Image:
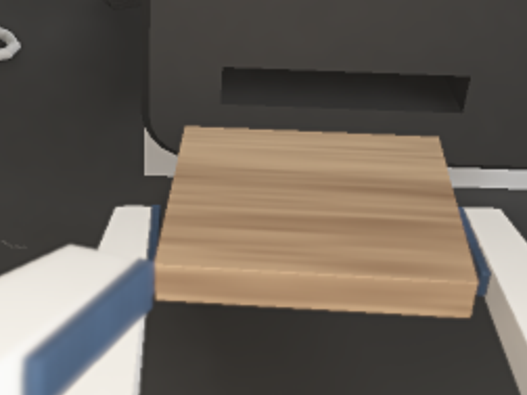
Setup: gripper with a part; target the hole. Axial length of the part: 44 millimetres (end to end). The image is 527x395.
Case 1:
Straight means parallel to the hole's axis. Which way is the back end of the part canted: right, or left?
It's canted left.
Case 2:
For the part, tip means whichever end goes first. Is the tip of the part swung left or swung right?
It's swung right.
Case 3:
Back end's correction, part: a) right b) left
a
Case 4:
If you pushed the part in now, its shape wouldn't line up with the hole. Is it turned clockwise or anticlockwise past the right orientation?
It's turned anticlockwise past it.
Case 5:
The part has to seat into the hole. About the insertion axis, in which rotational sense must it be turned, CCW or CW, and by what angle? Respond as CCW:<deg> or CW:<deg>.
CW:2
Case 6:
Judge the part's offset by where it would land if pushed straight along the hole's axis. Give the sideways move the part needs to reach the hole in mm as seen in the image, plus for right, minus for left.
+8.8 mm
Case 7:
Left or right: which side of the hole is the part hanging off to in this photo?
left
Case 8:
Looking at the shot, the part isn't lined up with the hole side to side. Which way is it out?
Left
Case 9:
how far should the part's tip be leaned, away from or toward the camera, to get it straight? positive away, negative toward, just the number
-2°
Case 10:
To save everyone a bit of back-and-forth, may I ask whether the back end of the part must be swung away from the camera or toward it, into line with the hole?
Away
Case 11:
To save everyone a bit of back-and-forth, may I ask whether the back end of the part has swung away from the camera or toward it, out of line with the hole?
Toward
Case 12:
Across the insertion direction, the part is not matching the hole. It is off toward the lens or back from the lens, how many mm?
Back from the lens, 3.3 mm.
